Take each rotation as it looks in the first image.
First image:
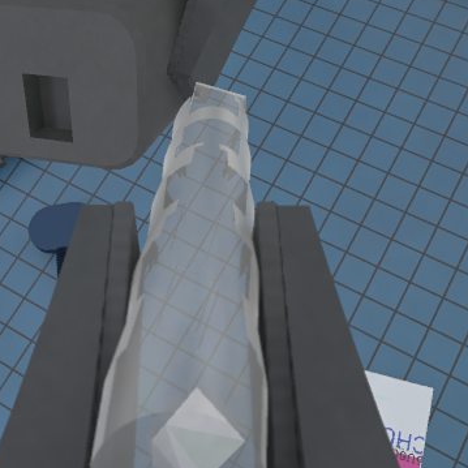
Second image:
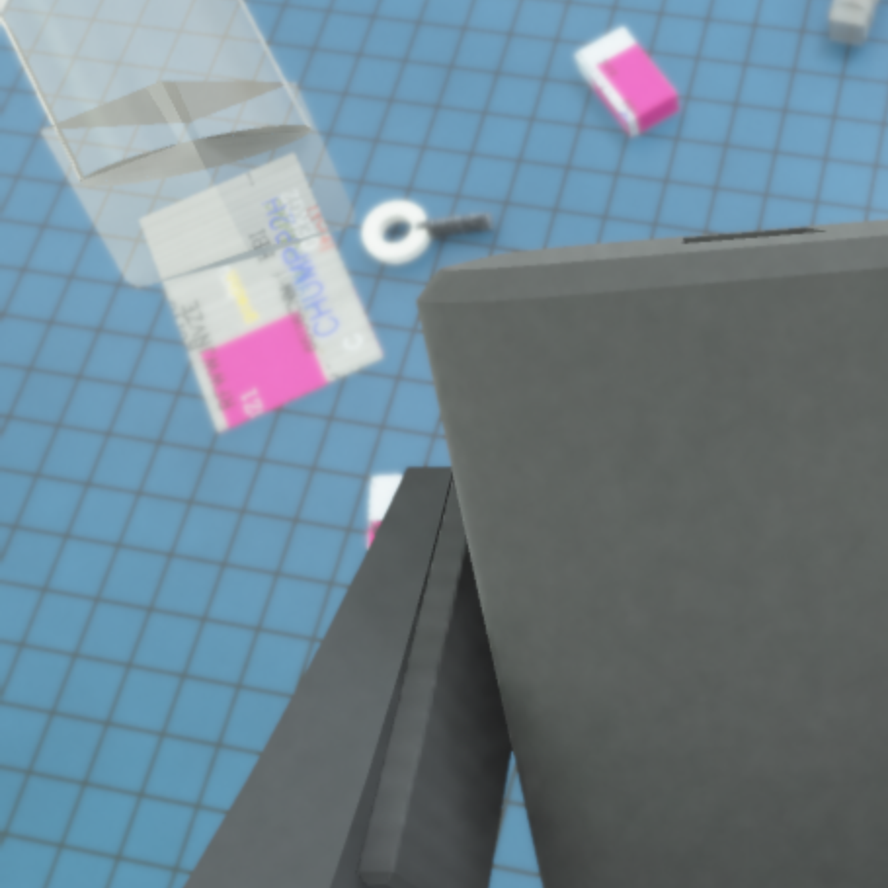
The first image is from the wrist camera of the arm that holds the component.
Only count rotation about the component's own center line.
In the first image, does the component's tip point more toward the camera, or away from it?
away
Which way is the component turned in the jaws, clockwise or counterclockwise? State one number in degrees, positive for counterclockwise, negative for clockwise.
-15
